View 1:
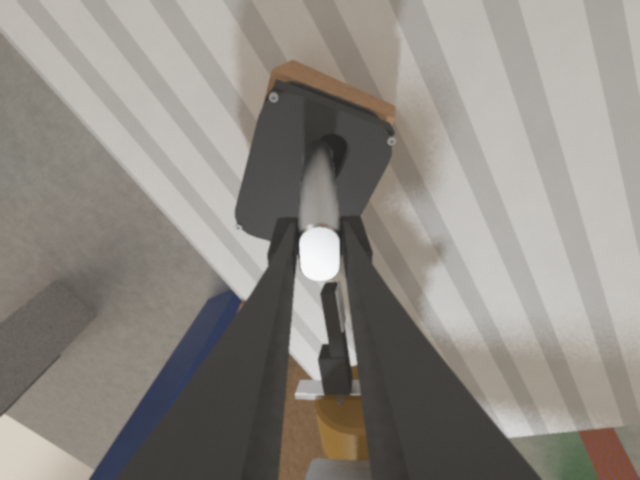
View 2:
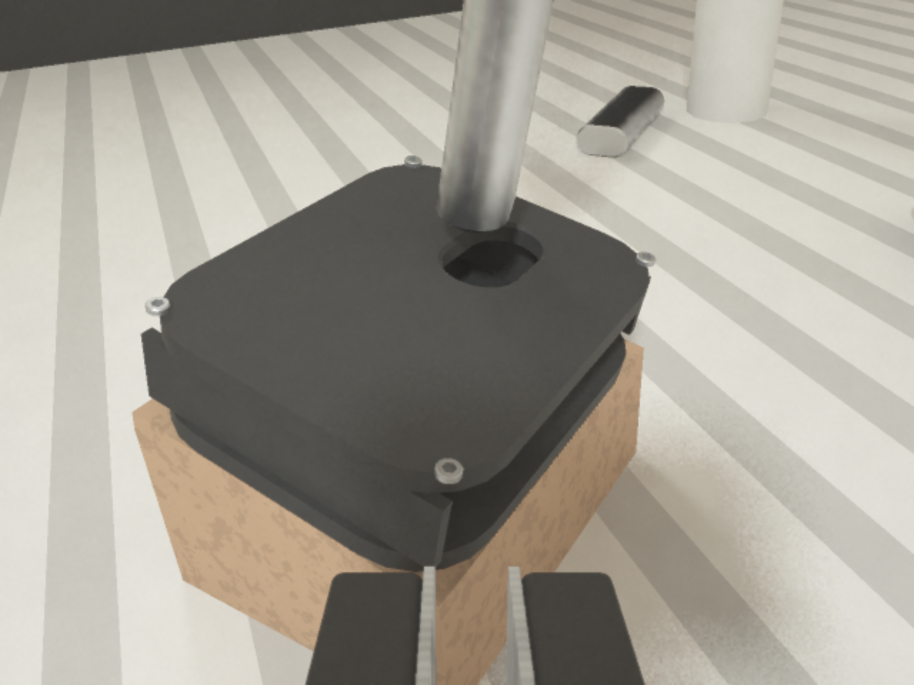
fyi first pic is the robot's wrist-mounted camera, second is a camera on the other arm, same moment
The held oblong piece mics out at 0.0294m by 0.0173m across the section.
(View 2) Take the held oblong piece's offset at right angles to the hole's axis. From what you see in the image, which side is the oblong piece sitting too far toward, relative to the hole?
The left
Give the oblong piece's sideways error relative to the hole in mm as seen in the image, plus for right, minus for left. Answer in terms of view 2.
-6.3 mm
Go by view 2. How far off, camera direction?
2.6 mm too far from the camera.
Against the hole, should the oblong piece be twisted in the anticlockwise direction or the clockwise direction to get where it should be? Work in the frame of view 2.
clockwise
